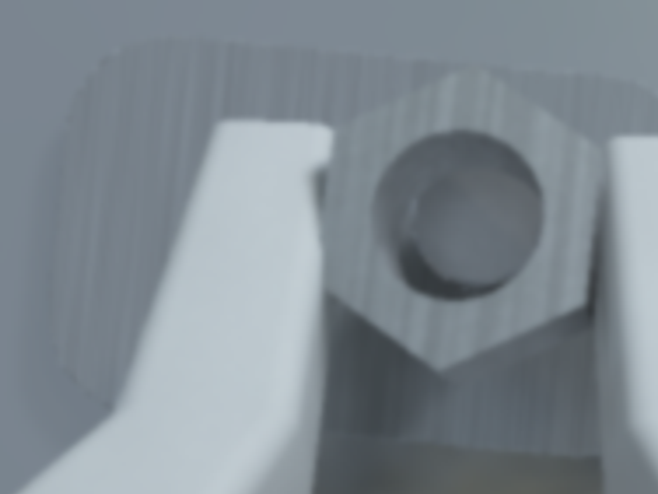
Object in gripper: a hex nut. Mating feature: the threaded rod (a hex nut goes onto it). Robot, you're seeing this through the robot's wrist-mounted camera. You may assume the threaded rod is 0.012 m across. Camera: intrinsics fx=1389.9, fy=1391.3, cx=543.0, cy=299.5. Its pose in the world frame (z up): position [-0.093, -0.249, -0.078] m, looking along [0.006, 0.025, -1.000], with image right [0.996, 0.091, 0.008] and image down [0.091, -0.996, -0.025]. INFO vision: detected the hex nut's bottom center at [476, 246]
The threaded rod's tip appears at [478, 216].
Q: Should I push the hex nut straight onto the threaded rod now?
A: Not yet. Swing the hex nut's tail end 6° right and 9° down in the image, pivoting on its bottom. Move the hex nut 3 mm up in the image. Then slide it straight on.

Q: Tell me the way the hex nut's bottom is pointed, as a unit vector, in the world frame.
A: [0.11, -0.14, -0.98]

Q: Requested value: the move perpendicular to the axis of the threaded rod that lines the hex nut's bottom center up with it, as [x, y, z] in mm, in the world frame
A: [-0.5, 3.0, 0.0]
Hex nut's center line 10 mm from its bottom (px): [457, 215]
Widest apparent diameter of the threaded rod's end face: 137 px
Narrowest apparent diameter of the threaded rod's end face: 136 px
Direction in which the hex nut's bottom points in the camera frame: [0.09, 0.18, 0.98]

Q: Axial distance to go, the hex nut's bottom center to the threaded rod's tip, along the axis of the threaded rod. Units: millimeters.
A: Can't tell exactly when looking along the axis: about 7 to 20 mm. A look from the side would settle it.
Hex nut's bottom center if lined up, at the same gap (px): [474, 206]
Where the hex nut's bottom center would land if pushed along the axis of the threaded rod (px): [481, 252]
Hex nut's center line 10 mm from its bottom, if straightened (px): [471, 236]
